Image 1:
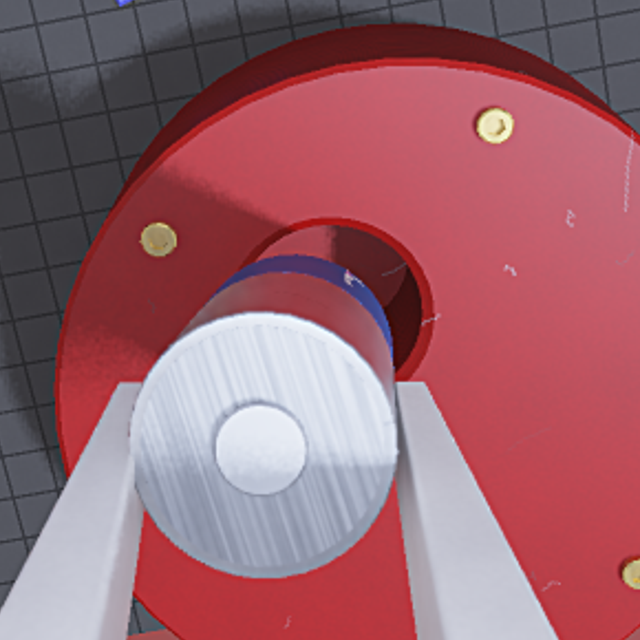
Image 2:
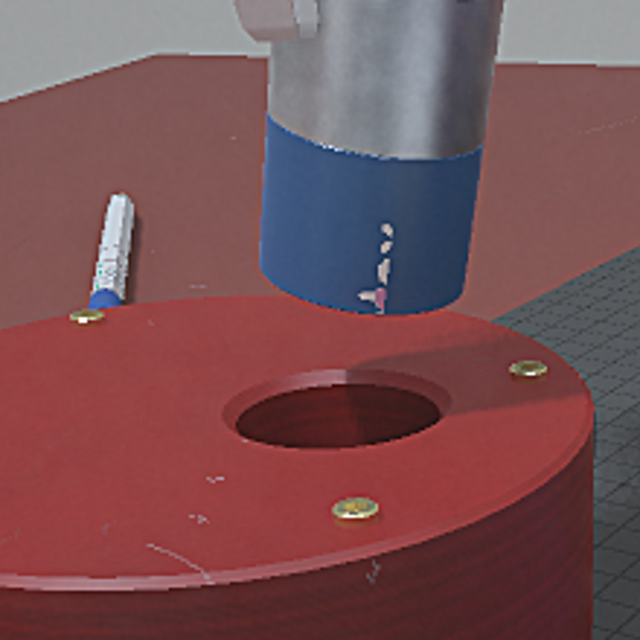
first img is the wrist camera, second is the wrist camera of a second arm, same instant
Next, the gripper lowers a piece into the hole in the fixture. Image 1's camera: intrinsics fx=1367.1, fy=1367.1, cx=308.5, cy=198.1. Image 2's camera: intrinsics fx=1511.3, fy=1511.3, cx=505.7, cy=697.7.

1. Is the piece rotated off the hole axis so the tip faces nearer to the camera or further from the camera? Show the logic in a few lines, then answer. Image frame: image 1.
If it were straight, the piece would be seen about 21° from end-on
It's seen about 11° from end-on
Its back end leans 21 - 11 = 10° nearer to the camera, so its tip points further from the camera
=> further
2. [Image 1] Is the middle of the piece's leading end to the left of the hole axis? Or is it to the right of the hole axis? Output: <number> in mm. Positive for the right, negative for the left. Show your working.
Tip at (294, 351), hole at (330, 317)
Gap along the axis ≈ 16.2 mm
Pushed straight in, it lands at (295, 310)
Its miss has a component of 34.6 px to the left
Scale that way ≈ 6.97 px/mm
Offset = 34.6 / 6.97 = 5.0 mm
=> -5.0
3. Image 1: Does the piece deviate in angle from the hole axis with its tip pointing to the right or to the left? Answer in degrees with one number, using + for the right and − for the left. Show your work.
Tip at (294, 351)
50 mm back along its center line: (261, 447)
If it were straight, that would be at (287, 540)
The difference has a component of 25.1 px to the left
At about 10.41 px/mm, that's 25.1 / 10.41 = 2.4 mm
Its back end leans asin(2.4 / 50) = 3° that way, so its tip points to the right
=> 3
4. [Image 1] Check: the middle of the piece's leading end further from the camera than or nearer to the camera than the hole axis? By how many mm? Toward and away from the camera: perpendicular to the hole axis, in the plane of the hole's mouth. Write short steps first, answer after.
Image 1: tip at (294, 351), hole at (330, 317)
Image 2: tip at (362, 275), hole at (337, 406)
Let g be the gap along the axis, d the offset away from image 1's camera, and s the offset to the right in image 1
s ≈ -5.0 mm
In image 1 it looks 4.3 mm out along the axis: 0.34 g + 0.94 d + 0.03 s = 4.3
In image 2 it looks 16.1 mm out along the axis: 0.94 g + 0.26 d - 0.22 s = 16.1
Solving: g = 16.3 mm, d = -1.2 mm
=> nearer, 1.2 mm
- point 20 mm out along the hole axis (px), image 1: (332, 370)
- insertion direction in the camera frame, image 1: [0.00, -0.26, 0.97]
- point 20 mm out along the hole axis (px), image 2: (324, 251)
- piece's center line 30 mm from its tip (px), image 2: (386, 24)
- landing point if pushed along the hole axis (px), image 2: (370, 398)
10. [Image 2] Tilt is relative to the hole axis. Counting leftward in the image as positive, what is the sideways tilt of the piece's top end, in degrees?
-9°
